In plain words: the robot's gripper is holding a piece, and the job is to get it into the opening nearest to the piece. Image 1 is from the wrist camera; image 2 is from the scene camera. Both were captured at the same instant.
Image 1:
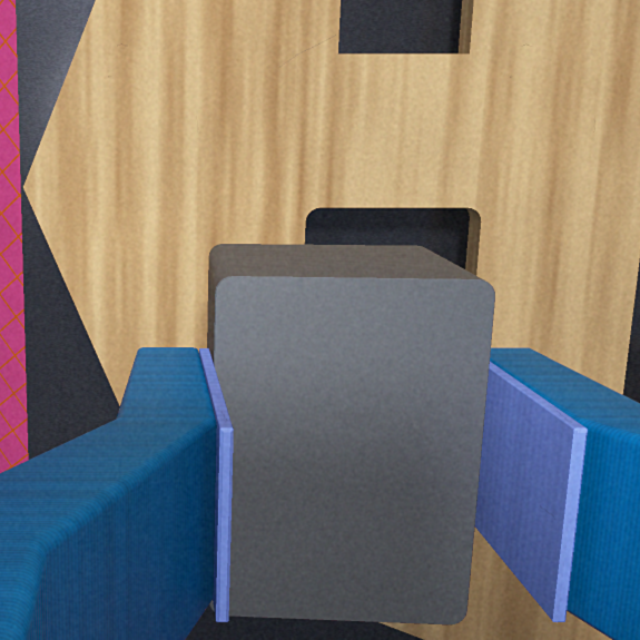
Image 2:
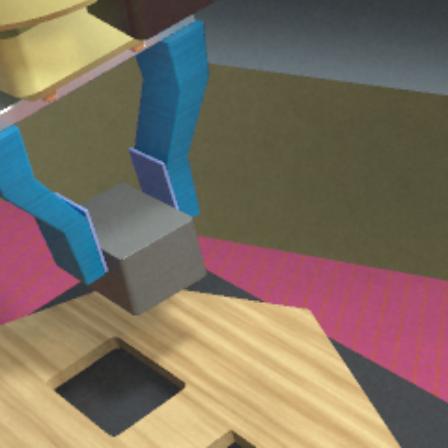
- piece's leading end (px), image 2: [136, 273]
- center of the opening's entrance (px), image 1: [386, 324]
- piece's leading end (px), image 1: [312, 389]
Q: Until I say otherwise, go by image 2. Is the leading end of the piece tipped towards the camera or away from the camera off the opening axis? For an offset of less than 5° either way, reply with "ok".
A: ok
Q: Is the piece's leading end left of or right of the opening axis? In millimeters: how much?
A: right, 19 mm
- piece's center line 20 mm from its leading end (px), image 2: [121, 220]
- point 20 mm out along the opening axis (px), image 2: [97, 334]
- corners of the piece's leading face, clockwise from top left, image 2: [66, 272], [136, 233], [209, 274], [136, 317]
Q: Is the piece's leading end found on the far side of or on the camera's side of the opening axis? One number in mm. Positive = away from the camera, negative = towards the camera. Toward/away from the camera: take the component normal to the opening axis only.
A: 9
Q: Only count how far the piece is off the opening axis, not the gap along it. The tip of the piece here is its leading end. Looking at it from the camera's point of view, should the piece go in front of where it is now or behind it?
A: front
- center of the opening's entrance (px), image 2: [114, 383]
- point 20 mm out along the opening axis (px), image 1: [430, 360]
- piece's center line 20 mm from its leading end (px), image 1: [343, 454]
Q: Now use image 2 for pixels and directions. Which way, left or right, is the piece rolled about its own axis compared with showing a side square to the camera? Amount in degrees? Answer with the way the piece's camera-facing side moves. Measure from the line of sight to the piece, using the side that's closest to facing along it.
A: right, 27.8°
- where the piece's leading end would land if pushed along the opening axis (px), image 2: [161, 350]
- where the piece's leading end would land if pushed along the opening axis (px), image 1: [273, 326]
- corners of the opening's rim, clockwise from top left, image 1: [306, 207], [482, 207], [463, 433], [296, 433]
